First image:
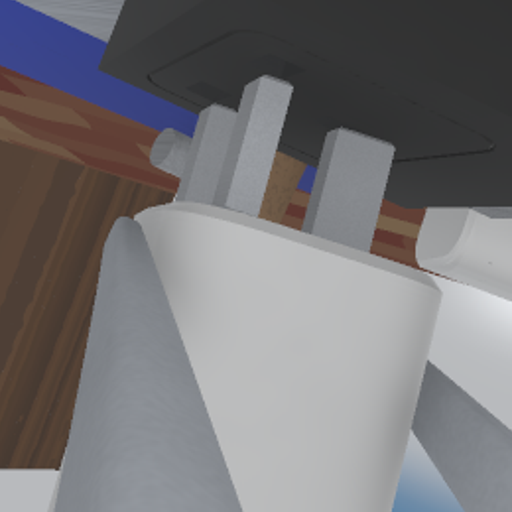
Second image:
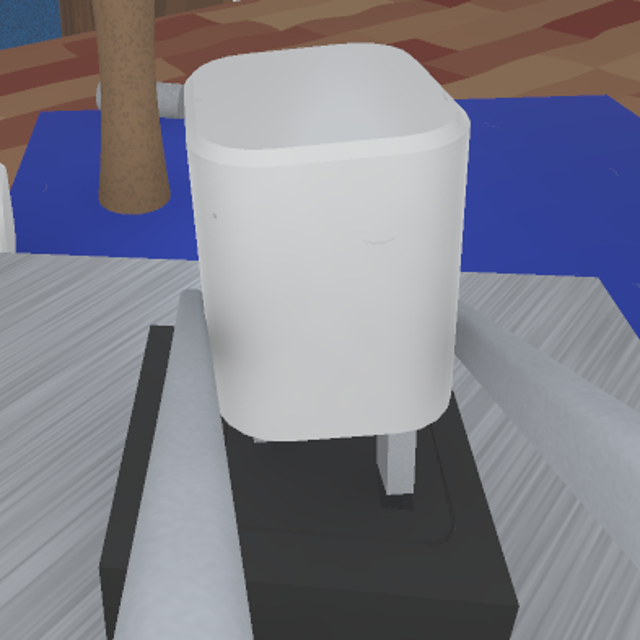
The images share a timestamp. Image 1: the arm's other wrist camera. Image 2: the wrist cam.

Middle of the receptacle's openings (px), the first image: [300, 109]
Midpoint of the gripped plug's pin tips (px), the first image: [309, 119]
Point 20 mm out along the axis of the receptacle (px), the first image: [250, 249]
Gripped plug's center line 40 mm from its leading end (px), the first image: [229, 418]
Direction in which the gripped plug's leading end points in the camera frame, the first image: [0.29, -0.94, 0.16]
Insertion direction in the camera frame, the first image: [0.37, -0.91, 0.18]
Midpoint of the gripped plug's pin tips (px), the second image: [320, 430]
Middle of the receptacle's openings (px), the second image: [327, 431]
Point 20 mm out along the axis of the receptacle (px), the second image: [335, 339]
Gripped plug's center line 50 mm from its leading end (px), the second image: [313, 168]
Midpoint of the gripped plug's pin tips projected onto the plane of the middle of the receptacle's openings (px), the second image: [320, 435]
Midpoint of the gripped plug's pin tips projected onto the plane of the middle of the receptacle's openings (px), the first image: [311, 112]

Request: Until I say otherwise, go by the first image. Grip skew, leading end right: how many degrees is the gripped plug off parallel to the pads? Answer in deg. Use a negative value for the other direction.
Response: -6

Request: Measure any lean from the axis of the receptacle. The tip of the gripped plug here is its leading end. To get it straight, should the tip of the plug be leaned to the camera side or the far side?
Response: Lean it 2° to the far side.

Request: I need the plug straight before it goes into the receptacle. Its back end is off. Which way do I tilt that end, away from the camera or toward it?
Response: Toward the camera.

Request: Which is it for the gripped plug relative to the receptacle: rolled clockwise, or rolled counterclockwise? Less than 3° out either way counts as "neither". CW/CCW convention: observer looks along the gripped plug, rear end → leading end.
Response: Counterclockwise
